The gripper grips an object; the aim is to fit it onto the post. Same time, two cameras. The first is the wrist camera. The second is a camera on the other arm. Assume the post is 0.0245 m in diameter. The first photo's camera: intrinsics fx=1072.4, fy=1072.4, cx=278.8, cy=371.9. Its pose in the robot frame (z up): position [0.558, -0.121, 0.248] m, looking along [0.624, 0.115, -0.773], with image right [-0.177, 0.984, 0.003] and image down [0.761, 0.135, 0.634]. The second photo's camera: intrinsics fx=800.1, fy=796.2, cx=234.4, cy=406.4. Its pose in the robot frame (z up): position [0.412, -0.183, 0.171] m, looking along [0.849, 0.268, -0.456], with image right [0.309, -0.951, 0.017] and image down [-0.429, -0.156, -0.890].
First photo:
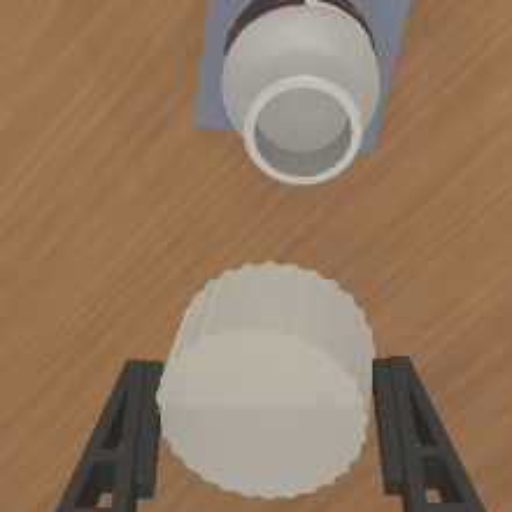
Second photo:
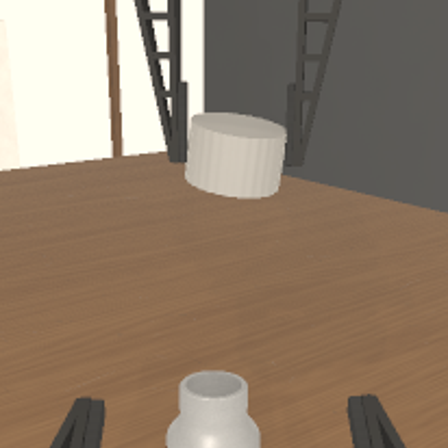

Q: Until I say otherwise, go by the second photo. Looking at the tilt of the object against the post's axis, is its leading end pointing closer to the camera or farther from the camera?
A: Farther
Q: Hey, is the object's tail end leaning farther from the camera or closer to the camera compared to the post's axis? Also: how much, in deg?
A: Closer, 5°
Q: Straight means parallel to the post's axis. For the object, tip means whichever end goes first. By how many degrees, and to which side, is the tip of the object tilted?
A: 7° to the left
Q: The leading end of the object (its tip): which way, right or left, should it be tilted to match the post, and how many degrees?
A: Right, 7°
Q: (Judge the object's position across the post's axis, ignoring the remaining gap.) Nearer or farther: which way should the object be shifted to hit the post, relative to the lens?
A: Farther
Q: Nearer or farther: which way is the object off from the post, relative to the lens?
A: Nearer
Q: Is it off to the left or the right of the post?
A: right
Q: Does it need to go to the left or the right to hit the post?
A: left
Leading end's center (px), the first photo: (277, 347)
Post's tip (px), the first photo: (303, 133)
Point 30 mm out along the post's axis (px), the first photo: (306, 209)
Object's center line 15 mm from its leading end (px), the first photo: (263, 406)
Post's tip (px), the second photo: (213, 384)
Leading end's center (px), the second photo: (231, 182)
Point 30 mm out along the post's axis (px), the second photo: (214, 305)
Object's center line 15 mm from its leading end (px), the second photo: (238, 134)
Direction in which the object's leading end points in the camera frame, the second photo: [-0.13, 0.84, 0.53]
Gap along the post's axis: 72 mm
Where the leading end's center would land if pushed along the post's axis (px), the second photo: (228, 386)
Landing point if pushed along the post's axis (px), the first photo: (276, 131)
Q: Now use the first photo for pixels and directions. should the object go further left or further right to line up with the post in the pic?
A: further right
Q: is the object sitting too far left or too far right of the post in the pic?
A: too far left
